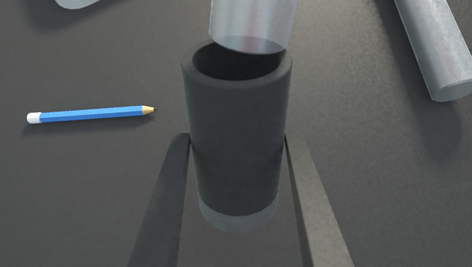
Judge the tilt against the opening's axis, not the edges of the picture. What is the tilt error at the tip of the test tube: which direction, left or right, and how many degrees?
Left, 8°
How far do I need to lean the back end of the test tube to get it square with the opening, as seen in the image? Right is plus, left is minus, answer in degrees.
-8°
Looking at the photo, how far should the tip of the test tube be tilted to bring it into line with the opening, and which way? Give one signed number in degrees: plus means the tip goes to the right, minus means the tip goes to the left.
8°
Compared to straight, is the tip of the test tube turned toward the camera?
Yes
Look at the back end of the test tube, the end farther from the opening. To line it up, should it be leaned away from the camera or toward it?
Toward it
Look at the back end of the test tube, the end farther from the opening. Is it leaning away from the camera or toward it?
Away
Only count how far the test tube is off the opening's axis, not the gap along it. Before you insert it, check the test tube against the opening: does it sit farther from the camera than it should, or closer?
Farther
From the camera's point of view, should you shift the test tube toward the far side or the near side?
The near side
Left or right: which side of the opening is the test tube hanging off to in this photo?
right
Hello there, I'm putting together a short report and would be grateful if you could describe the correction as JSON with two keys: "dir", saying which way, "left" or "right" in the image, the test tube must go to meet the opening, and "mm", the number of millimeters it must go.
{"dir": "left", "mm": 4}
